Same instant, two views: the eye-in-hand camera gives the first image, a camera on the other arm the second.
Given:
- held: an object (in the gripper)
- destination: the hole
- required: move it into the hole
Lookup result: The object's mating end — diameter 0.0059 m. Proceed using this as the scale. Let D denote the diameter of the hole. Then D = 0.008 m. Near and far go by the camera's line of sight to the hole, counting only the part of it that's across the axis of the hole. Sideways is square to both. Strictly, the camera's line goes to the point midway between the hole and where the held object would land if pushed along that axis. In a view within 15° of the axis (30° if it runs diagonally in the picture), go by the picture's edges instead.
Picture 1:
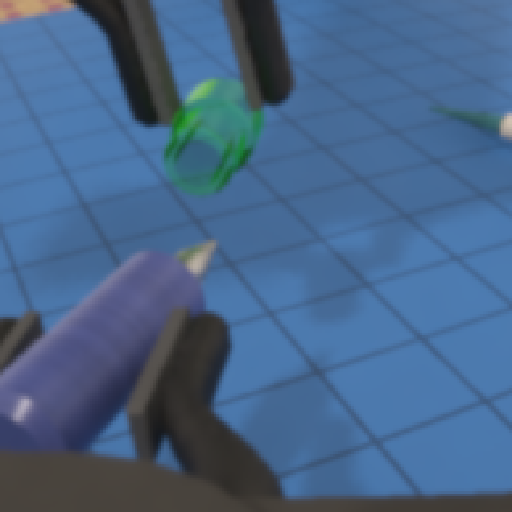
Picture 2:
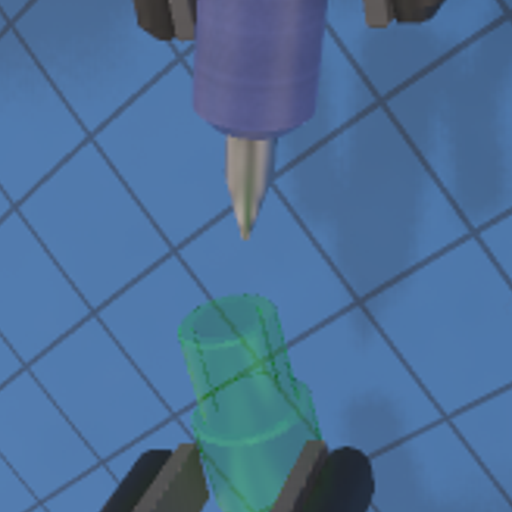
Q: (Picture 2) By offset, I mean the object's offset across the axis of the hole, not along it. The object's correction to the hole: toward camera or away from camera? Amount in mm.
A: Toward camera, 11.5 mm.
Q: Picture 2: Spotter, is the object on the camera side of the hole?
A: No
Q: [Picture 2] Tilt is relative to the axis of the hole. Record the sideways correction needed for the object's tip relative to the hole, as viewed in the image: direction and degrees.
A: Right, 14°
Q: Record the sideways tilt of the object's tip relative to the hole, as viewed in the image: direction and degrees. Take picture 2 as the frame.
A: Left, 14°
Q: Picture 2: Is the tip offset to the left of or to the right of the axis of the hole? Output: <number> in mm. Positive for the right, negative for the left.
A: 4.5
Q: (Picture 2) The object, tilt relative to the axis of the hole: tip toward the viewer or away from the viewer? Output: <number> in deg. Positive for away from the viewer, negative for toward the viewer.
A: 8
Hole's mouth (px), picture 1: [197, 163]
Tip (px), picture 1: [215, 242]
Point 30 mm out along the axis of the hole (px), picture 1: [152, 244]
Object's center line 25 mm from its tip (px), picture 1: [136, 319]
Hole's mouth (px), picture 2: [226, 318]
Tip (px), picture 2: [245, 238]
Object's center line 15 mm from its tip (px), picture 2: [252, 124]
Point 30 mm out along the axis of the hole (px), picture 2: [163, 64]
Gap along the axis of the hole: 3.7 mm
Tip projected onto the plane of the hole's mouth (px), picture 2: [252, 265]
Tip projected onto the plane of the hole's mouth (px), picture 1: [219, 232]
